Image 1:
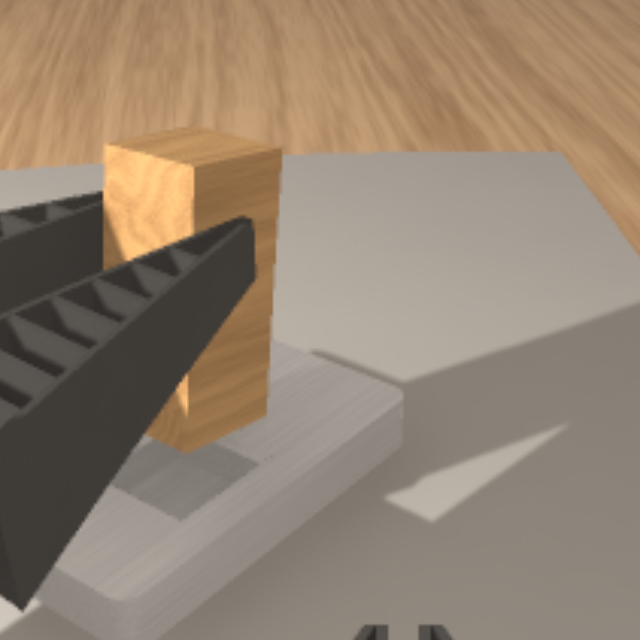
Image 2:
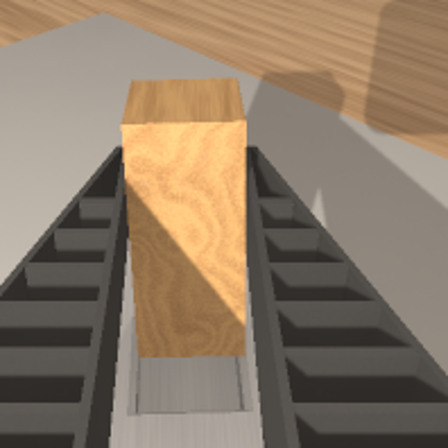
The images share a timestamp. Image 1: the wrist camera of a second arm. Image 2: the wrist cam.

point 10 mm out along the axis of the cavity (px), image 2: (188, 334)
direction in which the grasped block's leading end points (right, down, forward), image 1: [-0.10, 0.85, 0.51]
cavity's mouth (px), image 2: (188, 359)
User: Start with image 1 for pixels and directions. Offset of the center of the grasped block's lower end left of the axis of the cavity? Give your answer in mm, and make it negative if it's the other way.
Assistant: -2.7
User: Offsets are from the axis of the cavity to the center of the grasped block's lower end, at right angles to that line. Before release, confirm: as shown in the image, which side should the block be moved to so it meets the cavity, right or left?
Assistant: Left
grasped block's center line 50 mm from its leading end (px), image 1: (191, 208)
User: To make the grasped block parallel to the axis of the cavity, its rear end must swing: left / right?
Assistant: left
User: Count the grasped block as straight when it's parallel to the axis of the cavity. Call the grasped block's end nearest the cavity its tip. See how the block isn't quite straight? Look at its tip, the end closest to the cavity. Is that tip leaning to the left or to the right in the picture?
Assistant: Left
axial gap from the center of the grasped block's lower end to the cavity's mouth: 12.1 mm
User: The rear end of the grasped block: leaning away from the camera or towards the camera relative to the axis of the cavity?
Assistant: away
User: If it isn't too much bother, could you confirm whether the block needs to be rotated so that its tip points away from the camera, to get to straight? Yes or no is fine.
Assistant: Yes
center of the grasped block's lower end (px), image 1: (185, 415)
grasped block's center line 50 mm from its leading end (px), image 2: (185, 153)
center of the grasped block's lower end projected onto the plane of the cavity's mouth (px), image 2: (191, 350)
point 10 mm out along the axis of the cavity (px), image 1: (174, 427)
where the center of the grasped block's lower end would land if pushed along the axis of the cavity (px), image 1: (188, 458)
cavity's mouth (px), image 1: (177, 463)
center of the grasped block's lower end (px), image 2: (191, 319)
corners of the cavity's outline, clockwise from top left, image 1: (95, 469), (175, 418), (260, 456), (180, 513)
